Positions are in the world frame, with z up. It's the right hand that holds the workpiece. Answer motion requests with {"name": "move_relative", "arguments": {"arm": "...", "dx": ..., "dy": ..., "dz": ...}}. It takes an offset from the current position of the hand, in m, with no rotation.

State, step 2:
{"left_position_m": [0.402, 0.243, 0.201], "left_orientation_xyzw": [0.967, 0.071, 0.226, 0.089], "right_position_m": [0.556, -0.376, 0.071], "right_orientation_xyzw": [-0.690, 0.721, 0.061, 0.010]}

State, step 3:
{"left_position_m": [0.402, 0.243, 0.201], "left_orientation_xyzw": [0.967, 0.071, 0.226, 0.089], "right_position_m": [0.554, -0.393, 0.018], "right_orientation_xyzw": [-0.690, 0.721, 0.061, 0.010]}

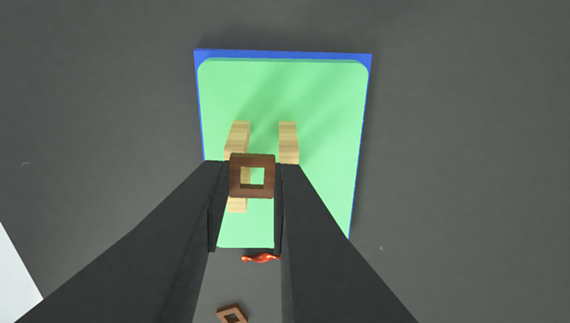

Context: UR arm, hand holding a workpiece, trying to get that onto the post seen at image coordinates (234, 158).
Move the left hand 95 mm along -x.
{"name": "move_relative", "arguments": {"arm": "left", "dx": -0.095, "dy": 0.000, "dz": 0.000}}
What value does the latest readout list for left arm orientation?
[0.967, 0.071, 0.226, 0.089]
